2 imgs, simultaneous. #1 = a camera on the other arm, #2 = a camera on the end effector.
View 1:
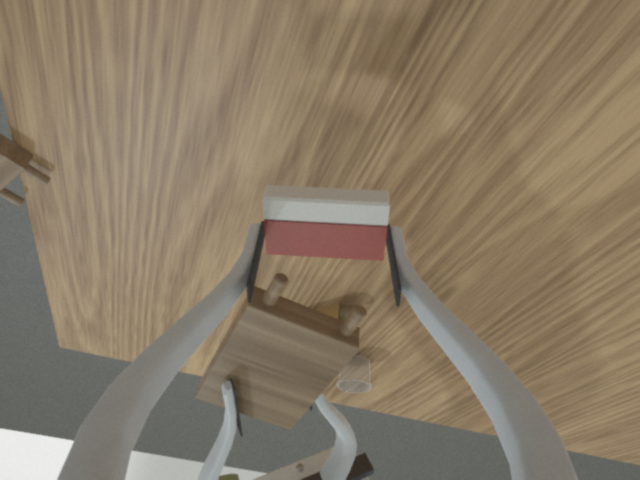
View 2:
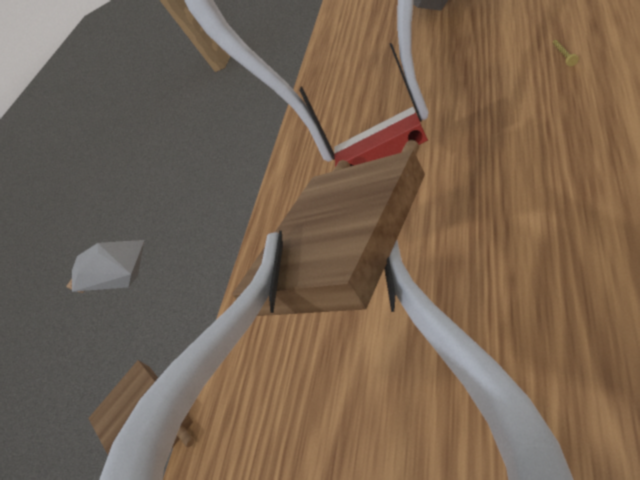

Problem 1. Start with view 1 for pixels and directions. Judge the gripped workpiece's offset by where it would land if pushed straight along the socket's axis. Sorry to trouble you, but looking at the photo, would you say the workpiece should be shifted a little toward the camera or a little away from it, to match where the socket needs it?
away
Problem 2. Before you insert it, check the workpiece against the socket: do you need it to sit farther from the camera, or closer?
Farther
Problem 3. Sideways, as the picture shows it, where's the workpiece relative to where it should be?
Too far left
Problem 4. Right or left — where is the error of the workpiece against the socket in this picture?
Left
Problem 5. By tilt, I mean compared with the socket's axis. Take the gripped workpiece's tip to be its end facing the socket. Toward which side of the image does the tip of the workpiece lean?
Right
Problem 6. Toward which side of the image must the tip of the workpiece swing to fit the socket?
Left
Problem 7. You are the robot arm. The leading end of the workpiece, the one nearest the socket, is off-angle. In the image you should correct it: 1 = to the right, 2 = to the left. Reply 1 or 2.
2
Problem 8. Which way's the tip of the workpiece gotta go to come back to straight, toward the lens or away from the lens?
Away
